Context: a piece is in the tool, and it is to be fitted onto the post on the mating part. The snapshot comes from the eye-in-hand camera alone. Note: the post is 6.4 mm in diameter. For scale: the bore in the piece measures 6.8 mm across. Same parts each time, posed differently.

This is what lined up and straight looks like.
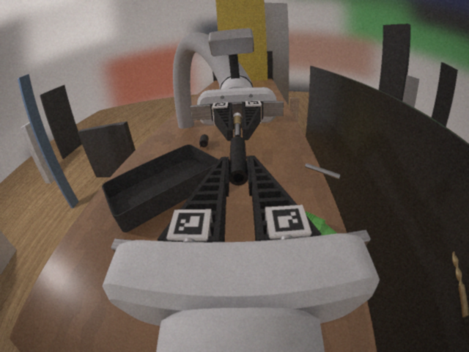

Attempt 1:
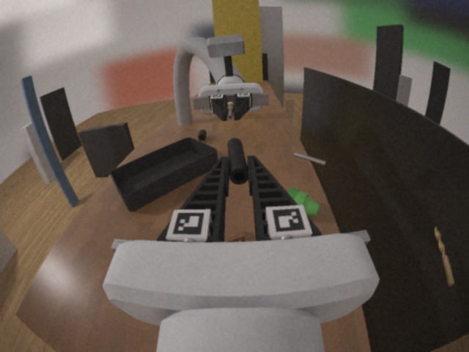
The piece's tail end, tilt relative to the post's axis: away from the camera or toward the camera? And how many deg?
2 degrees toward
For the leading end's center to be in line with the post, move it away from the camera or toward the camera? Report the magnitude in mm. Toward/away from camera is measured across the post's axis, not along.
0.5 mm away
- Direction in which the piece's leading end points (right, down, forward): [-0.06, -0.55, 0.83]

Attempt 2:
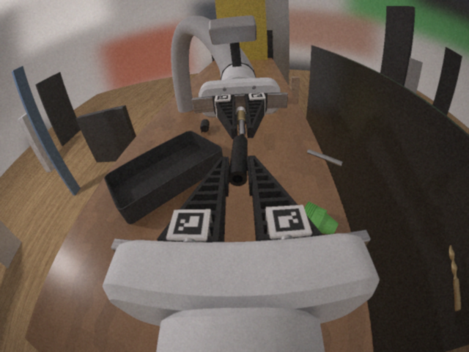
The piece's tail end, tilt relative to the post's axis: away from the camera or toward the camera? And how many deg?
4 degrees toward
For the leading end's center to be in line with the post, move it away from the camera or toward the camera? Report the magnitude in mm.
0.1 mm toward
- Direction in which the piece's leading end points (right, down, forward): [0.06, -0.63, 0.78]
